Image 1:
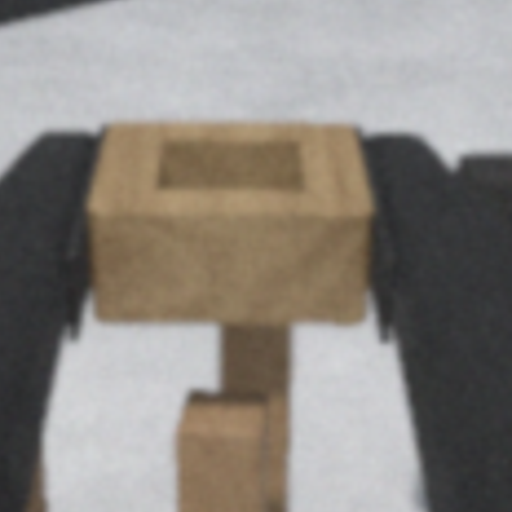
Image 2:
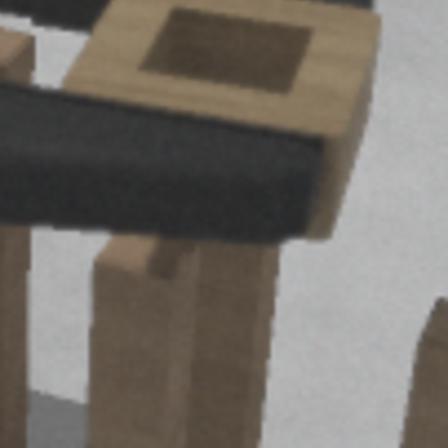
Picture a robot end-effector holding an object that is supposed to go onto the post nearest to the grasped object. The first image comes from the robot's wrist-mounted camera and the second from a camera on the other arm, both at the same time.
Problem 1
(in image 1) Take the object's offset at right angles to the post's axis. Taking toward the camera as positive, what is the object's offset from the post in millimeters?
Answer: -5.5 mm
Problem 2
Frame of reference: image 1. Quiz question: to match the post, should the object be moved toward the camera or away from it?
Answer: Toward it
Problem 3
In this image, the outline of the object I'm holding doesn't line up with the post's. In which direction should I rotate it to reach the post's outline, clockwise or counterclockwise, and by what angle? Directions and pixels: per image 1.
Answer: Clockwise, 7°.
